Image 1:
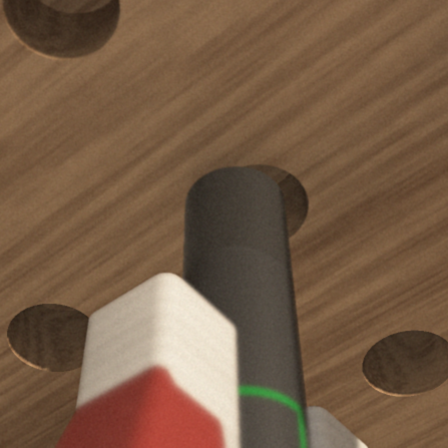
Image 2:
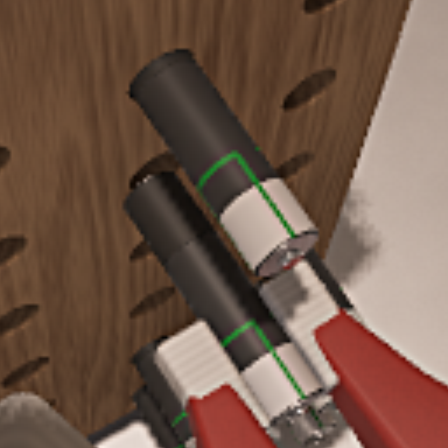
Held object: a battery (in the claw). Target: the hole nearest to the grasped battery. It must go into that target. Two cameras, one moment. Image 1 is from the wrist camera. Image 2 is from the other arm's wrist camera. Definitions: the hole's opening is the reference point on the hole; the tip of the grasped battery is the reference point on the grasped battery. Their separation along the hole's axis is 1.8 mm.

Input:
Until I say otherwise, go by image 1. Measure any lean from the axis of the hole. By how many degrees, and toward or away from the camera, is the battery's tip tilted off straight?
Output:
3 degrees, toward the camera.
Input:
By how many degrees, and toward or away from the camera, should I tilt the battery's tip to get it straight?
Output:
3 degrees, away from the camera.
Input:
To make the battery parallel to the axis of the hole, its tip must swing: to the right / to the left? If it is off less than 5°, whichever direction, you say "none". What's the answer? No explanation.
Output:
none
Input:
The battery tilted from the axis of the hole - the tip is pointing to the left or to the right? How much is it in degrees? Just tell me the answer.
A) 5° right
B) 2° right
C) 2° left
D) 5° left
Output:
B
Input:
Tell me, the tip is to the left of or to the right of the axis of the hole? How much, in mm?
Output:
2.3 mm left
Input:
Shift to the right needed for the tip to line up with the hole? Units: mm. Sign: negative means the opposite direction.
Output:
2.3
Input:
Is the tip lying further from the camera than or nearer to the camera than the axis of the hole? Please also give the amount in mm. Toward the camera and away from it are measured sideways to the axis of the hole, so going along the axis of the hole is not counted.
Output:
2.1 mm nearer
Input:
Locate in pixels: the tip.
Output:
(234, 204)
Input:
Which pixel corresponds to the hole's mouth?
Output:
(256, 207)
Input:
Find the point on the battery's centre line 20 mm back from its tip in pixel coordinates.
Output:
(239, 346)
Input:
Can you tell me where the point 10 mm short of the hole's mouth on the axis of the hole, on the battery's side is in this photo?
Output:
(263, 267)
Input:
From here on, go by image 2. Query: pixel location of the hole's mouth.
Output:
(158, 170)
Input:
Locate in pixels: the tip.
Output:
(148, 189)
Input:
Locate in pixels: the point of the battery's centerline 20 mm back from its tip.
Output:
(214, 286)
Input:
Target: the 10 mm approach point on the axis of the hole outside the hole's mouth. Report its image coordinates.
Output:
(190, 217)
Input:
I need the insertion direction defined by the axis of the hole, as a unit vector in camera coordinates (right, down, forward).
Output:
[-0.50, -0.80, 0.33]
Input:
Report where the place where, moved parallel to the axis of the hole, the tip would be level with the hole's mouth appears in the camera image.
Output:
(142, 180)
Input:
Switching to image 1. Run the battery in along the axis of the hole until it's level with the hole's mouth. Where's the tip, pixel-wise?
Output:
(233, 194)
